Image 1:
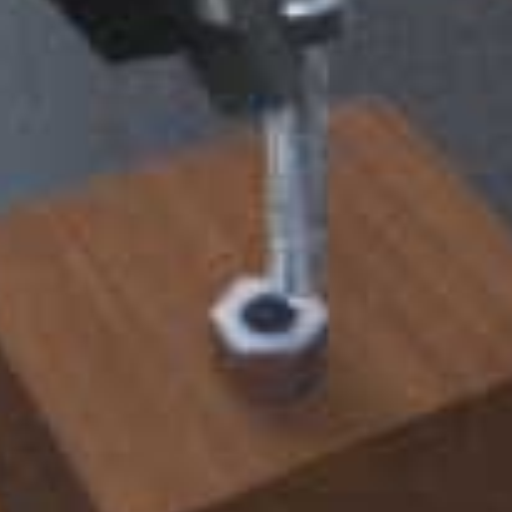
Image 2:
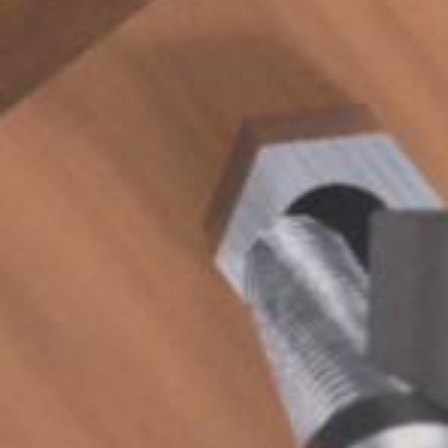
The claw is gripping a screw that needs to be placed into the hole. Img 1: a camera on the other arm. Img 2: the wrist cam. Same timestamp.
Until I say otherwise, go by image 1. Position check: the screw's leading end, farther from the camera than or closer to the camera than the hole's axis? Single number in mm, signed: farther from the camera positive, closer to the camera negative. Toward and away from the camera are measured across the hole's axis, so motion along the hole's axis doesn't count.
-0.3

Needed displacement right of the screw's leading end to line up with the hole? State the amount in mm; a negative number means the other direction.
-3.7

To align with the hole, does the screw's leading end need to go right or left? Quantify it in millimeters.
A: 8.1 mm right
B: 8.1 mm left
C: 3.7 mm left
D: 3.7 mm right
C
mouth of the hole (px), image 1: (269, 314)
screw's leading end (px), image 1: (294, 284)
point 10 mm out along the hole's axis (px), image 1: (269, 264)
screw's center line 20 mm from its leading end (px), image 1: (295, 179)
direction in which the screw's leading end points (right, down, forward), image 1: [-0.07, 0.78, 0.63]
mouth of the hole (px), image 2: (340, 248)
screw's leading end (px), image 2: (297, 273)
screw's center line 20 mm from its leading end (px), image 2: (337, 359)
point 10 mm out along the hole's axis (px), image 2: (361, 285)
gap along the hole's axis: 6.3 mm
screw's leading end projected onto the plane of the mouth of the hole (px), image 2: (286, 251)
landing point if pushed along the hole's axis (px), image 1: (294, 316)
